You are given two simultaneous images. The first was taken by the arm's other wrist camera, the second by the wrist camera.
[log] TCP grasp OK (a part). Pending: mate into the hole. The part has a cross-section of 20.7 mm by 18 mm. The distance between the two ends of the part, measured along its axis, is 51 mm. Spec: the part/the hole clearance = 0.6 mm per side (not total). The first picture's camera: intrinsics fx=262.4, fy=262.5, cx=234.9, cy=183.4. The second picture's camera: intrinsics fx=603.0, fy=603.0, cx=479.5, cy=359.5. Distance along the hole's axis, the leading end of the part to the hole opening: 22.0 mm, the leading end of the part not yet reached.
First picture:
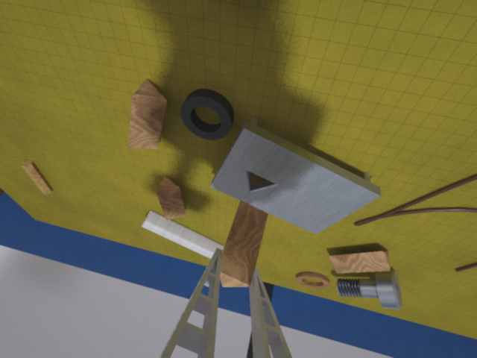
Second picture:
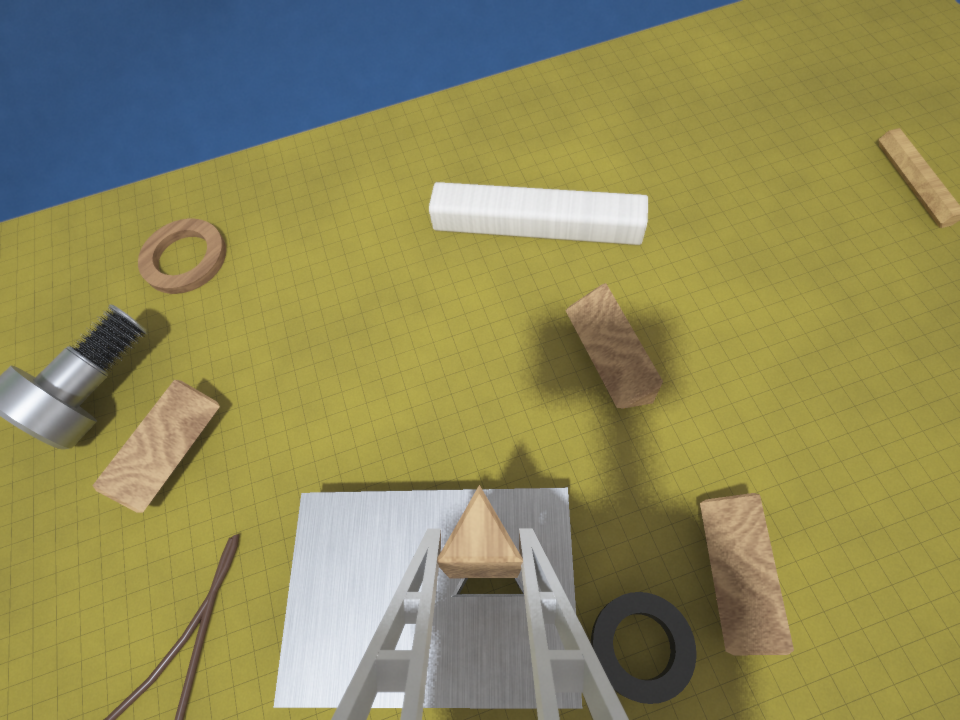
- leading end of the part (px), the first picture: [251, 209]
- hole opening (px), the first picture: [257, 183]
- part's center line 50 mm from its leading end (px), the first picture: [229, 280]
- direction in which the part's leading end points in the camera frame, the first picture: [0.27, -0.72, 0.64]
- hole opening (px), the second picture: [489, 573]
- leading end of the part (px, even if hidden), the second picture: [483, 557]
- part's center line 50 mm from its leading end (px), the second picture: [479, 535]
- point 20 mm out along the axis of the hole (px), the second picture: [485, 565]
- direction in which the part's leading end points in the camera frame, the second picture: [0.02, 0.41, 0.91]
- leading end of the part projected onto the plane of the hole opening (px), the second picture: [487, 567]
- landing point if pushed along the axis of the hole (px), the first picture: [257, 184]
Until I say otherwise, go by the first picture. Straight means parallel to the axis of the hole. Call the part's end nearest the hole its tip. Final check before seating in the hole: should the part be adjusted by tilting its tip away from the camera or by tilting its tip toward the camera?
It should be adjusted by tilting its tip 3° toward the camera.
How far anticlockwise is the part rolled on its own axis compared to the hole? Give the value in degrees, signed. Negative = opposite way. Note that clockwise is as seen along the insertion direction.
0
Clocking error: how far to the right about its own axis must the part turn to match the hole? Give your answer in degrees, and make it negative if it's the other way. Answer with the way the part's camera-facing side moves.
0
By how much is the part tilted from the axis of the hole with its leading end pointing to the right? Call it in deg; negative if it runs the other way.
2
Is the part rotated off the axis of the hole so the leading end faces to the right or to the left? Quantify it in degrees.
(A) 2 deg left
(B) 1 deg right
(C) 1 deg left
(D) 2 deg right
D
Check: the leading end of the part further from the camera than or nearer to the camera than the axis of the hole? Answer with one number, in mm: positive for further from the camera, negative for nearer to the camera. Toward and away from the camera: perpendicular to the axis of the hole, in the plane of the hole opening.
2.0
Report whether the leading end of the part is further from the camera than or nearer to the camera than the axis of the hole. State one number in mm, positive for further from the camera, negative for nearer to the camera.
2.0
